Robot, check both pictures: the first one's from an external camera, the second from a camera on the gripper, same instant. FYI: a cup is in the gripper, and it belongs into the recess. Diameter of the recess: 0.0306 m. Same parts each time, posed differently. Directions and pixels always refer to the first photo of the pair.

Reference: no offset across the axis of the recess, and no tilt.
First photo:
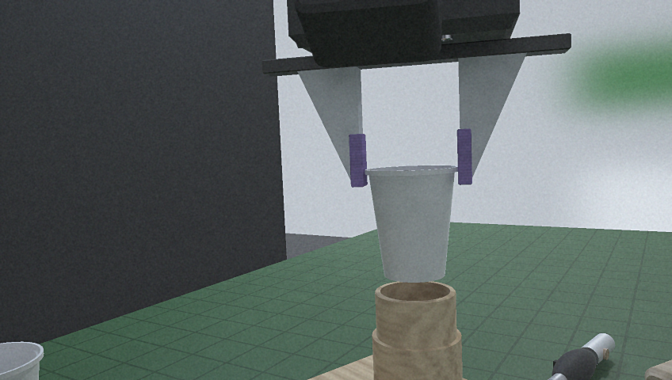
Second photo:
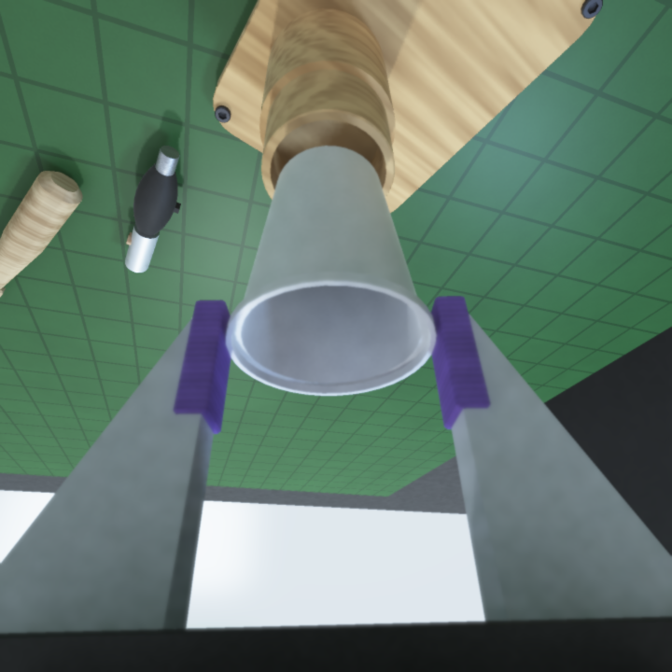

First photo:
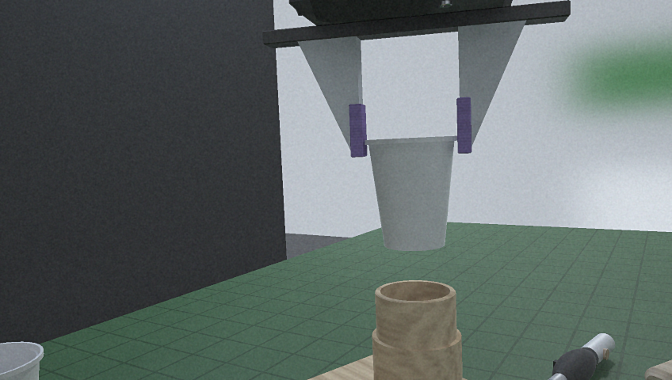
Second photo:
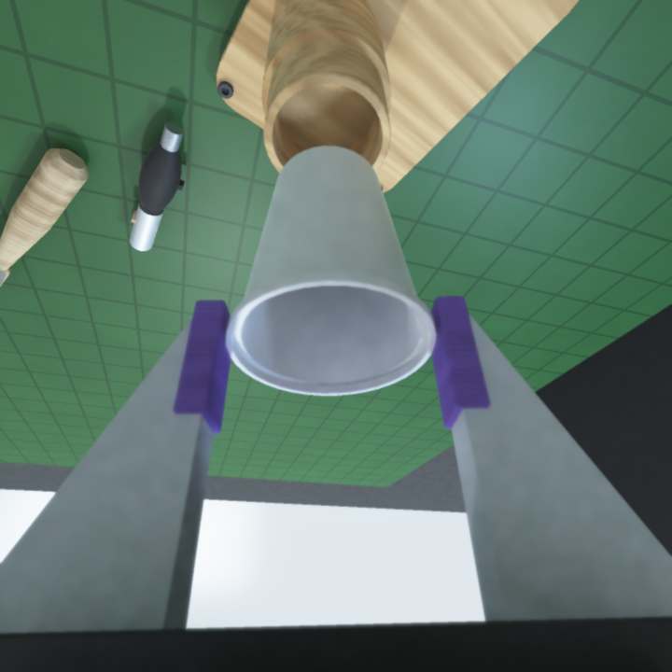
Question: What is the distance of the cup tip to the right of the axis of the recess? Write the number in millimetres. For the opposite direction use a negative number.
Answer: 0
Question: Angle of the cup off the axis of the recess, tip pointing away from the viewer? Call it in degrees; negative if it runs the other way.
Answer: 0
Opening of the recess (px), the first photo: (414, 290)

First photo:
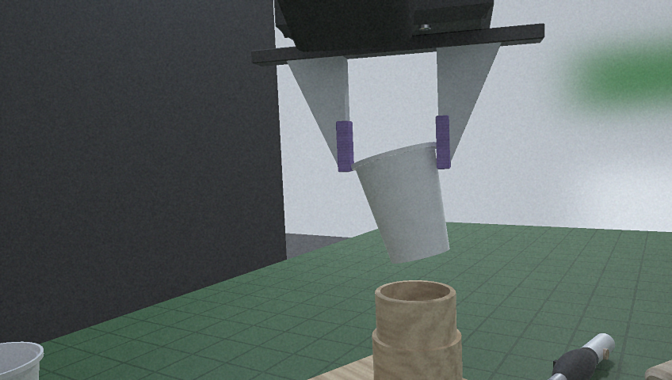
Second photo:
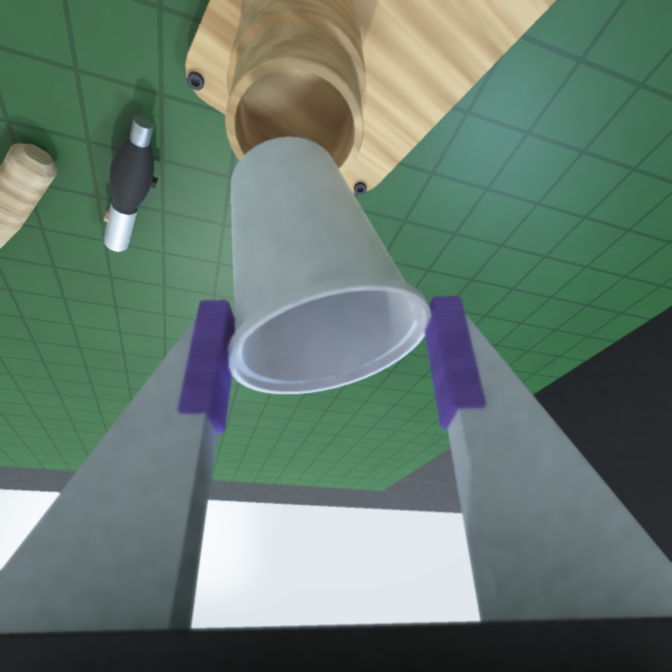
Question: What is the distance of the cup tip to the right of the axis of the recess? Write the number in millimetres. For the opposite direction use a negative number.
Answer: +3
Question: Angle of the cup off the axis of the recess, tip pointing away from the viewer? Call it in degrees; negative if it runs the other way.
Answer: -7
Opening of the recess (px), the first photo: (414, 290)
